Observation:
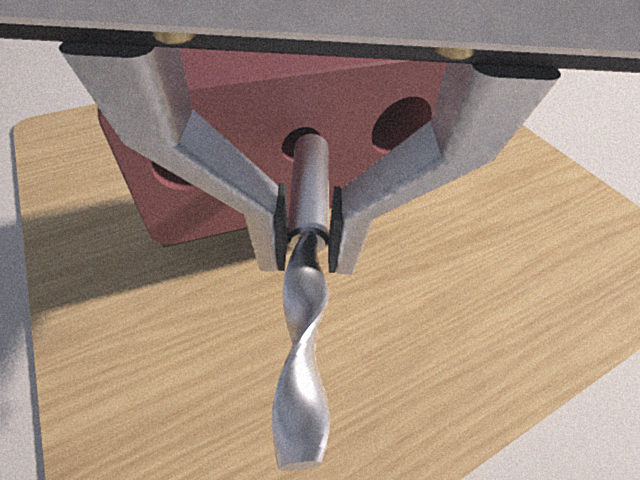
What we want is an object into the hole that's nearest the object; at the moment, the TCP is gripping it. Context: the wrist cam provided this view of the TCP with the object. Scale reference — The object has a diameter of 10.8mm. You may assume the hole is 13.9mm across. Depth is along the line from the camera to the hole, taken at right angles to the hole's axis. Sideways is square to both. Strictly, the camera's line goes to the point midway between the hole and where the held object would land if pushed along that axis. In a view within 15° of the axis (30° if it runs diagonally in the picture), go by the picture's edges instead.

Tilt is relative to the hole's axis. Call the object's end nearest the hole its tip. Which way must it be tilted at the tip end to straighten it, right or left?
left

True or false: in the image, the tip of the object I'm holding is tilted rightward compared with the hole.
True

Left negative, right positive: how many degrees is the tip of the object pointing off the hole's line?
18.5°

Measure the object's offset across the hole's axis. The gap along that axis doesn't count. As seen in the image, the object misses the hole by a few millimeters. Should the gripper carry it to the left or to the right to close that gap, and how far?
To the left, 2.6 mm

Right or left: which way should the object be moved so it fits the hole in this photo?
left

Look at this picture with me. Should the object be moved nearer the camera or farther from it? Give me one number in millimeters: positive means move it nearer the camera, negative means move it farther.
-2.2 mm

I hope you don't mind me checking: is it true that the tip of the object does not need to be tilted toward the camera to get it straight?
No

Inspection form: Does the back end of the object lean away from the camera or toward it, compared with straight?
The back end leans 9.1° toward the camera.
